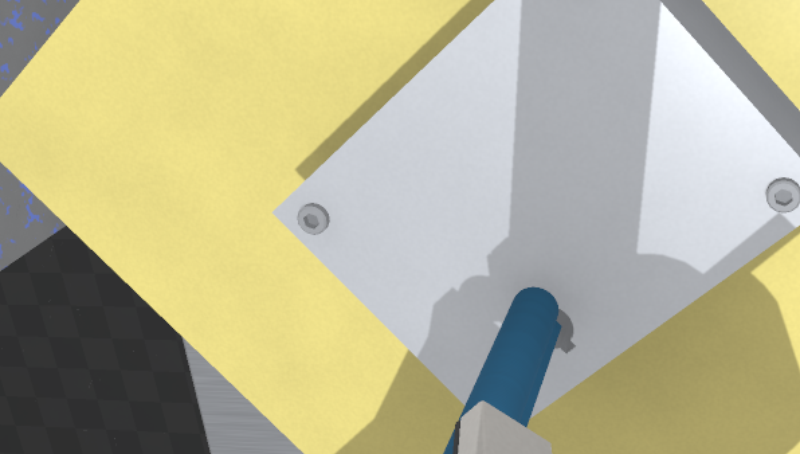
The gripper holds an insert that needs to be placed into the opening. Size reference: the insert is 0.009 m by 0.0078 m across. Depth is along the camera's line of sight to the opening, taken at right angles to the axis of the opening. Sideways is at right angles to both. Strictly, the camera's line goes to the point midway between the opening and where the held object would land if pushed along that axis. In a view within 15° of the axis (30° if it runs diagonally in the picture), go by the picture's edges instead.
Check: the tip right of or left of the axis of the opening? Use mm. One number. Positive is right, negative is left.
-3
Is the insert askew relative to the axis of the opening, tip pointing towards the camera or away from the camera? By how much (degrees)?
away, 4°
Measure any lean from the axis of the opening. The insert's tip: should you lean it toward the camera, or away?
toward
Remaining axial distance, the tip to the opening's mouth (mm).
2 mm
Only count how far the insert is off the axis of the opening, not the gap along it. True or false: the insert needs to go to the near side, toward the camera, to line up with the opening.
False
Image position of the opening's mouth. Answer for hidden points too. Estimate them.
(549, 328)
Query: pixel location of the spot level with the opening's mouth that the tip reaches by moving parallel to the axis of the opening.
(537, 303)
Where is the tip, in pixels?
(535, 308)
